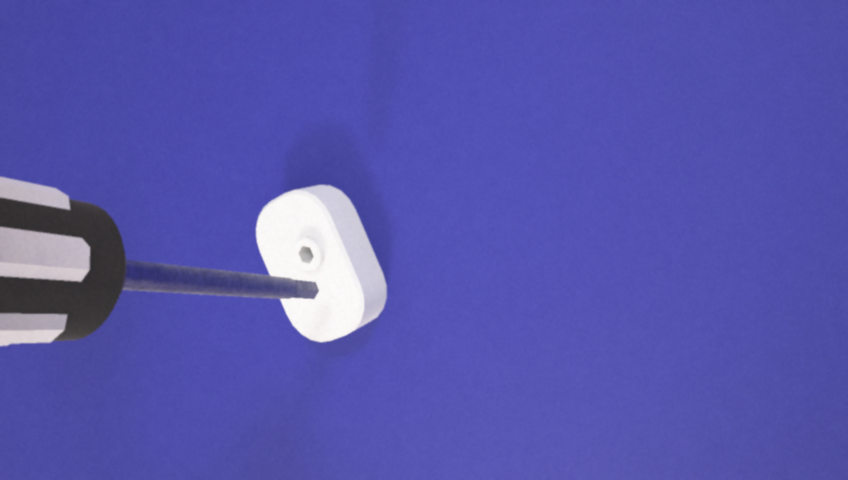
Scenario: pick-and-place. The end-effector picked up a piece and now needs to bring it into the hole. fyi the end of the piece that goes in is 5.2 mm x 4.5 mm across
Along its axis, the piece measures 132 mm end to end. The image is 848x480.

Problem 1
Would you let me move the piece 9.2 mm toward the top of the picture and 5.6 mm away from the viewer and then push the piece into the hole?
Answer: No. Tilt the piece's back end 15 degrees toward the bottom of the picture and 11 degrees away from the viewer, pivoting on its tip. Turn it 8 degrees clockwise, as seen from its back end. Then make that move, and slide it straight in.

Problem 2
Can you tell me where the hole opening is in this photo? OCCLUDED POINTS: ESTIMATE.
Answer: (306, 254)

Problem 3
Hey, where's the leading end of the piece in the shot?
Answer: (311, 290)

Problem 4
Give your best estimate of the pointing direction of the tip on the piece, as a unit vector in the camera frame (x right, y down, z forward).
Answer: [0.39, 0.12, 0.91]

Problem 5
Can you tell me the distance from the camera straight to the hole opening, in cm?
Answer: 17.4 cm

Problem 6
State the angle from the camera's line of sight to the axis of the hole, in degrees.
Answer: 42 degrees

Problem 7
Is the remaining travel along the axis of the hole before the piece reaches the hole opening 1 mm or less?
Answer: No

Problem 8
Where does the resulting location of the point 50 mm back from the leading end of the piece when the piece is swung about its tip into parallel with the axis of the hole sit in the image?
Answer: (141, 362)

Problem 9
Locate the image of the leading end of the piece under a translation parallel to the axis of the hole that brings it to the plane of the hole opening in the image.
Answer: (333, 281)
